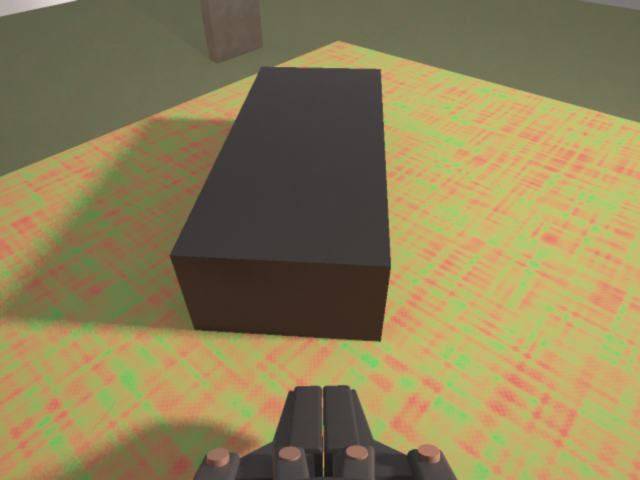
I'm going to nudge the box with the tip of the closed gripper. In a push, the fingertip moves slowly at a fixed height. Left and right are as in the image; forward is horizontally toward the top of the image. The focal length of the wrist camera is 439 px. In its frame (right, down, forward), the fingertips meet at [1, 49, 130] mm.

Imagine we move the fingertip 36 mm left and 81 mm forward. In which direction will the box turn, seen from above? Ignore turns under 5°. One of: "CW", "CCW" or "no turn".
CW

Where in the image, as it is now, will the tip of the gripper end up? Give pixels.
[239, 229]

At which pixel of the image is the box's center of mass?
[307, 172]
